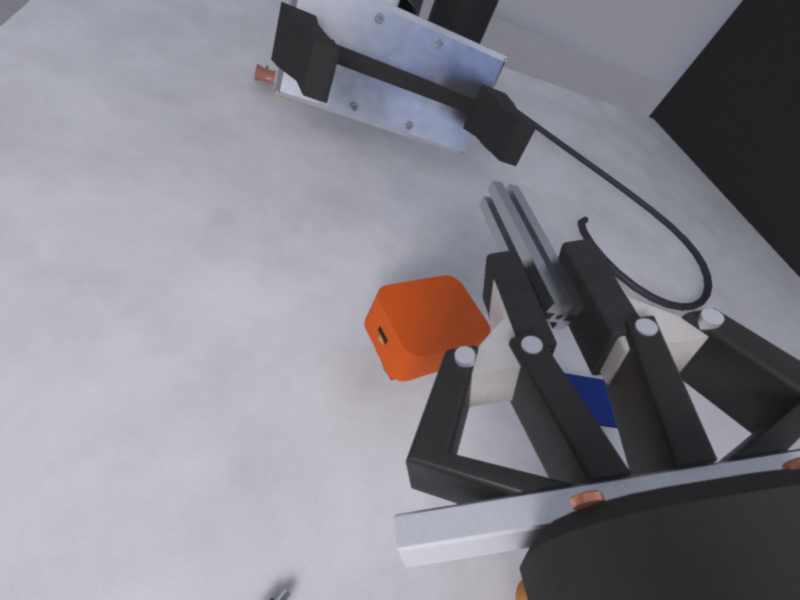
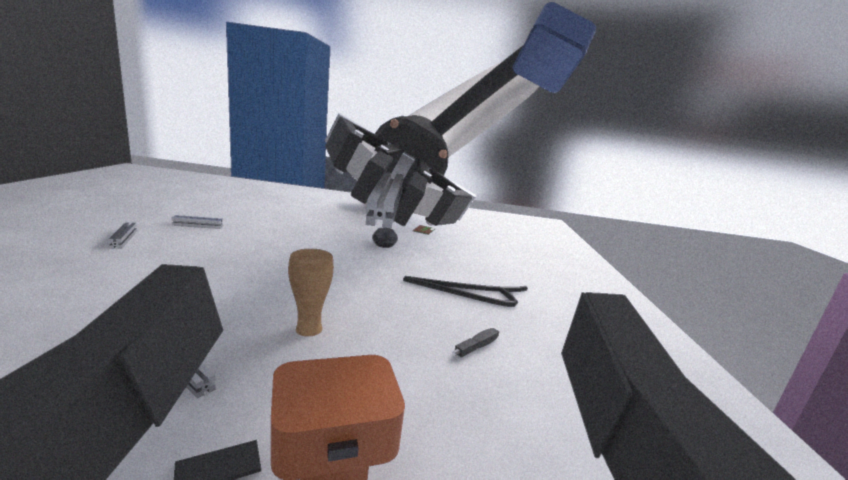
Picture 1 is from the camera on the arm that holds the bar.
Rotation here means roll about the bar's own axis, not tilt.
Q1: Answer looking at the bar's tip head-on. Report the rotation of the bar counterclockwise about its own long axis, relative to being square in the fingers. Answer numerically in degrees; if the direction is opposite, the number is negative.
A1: 24
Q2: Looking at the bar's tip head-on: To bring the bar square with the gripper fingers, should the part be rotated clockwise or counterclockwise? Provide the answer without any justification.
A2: Clockwise
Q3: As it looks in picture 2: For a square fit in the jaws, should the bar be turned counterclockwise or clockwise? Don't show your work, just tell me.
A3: Clockwise
